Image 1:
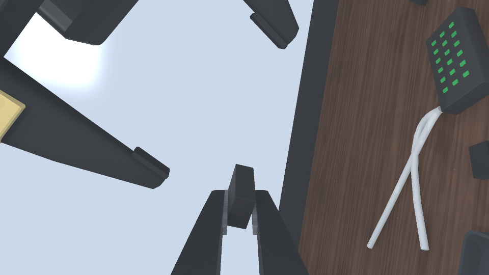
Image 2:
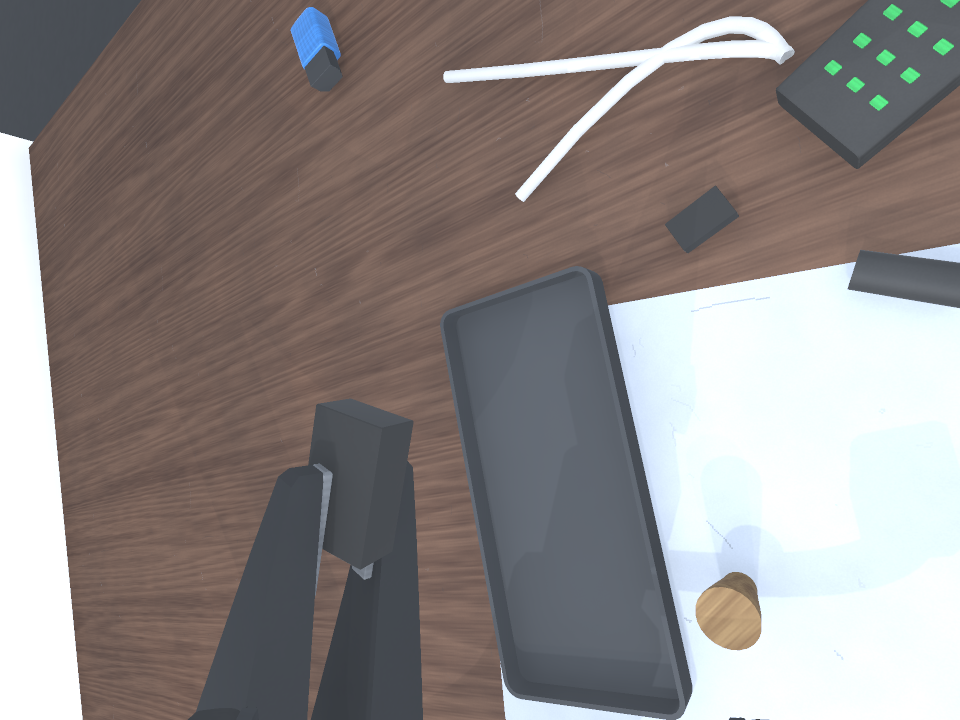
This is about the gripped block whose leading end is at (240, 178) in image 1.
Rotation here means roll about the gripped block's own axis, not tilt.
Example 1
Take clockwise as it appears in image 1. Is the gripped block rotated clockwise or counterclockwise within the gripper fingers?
Clockwise
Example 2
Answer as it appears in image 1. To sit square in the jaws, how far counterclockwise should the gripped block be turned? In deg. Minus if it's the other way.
15
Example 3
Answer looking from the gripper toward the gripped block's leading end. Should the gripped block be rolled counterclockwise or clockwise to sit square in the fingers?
Counterclockwise
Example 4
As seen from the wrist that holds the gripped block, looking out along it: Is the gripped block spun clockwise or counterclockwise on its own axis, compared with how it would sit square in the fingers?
Clockwise
